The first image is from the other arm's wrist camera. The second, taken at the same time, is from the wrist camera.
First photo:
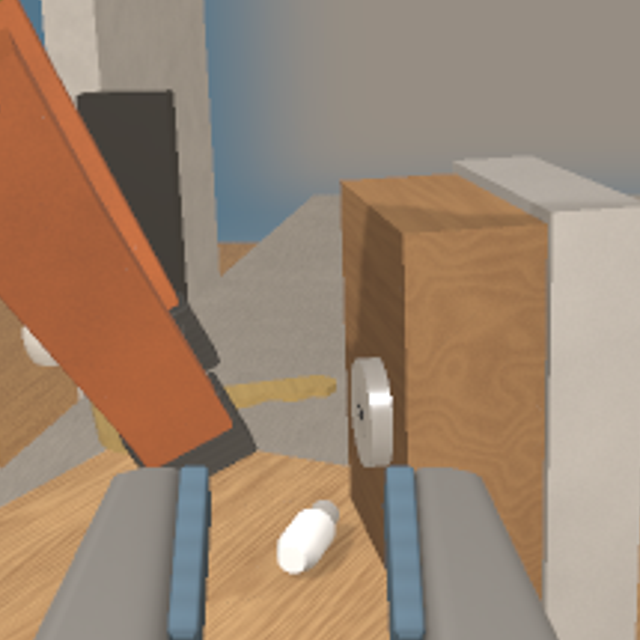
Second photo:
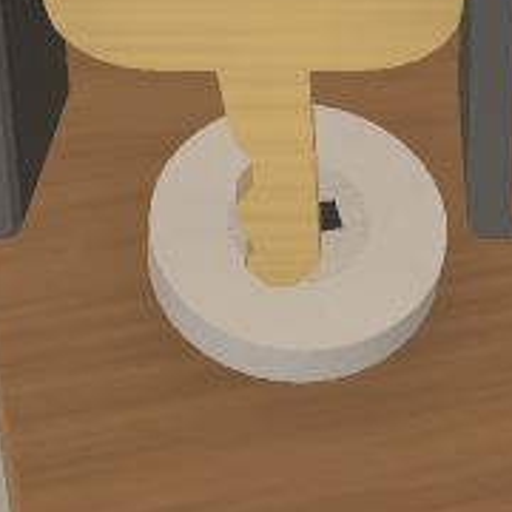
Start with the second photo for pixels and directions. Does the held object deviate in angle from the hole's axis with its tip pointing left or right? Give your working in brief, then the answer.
Tip at (281, 273)
30 mm back along its center line: (260, 38)
If it were straight, that would be at (313, 29)
The difference has a component of 51.3 px left
At about 14.89 px/mm, that's 51.3 / 14.89 = 3.4 mm
Its back end leans asin(3.4 / 30) = 7° that way, so its tip points right
Final answer: Right
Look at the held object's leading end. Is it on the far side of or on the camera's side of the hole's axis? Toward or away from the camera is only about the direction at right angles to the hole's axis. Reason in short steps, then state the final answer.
The second photo: tip at (281, 273), hole at (299, 220)
The first photo: tip at (335, 384), hole at (360, 413)
Let g be the gap along the axis, d the offset away from the second photo's camera, and s the offset to the right in the second photo
s ≈ -0.9 mm
In the second photo it looks -4.4 mm out along the axis: 0.57 g + 0.82 d = -4.4
In the first photo it looks 5.2 mm out along the axis: 0.98 g + 0.11 d + 0.14 s = 5.2
Solving: g = 6.5 mm, d = -9.9 mm
Final answer: Camera's side
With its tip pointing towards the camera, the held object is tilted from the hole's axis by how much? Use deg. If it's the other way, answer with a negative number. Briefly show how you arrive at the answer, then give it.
If it were straight, the held object would be seen about 33° from end-on
It's seen about 31° from end-on
Its back end leans 33 - 31 = 2° towards the camera, so its tip points away from the camera
Final answer: -2
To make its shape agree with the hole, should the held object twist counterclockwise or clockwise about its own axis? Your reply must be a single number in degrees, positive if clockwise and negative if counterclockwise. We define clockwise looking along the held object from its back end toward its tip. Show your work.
Across its tip, its midline runs from (269, 273) to (293, 273)
Matched to the hole, that would run from (269, 276) to (293, 270)
So it's rolled about 16° clockwise
Final answer: -16
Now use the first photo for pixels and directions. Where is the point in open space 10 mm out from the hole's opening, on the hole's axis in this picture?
(319, 416)
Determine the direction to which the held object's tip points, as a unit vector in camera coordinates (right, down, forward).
[0.96, -0.11, 0.25]
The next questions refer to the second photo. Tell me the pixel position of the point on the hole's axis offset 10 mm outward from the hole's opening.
(309, 150)
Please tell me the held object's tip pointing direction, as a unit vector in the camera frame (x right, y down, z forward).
[0.00, 0.64, 0.77]
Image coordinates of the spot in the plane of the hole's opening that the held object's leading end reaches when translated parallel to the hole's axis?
(275, 317)
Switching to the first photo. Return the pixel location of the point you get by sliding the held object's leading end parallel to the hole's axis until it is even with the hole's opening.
(363, 382)
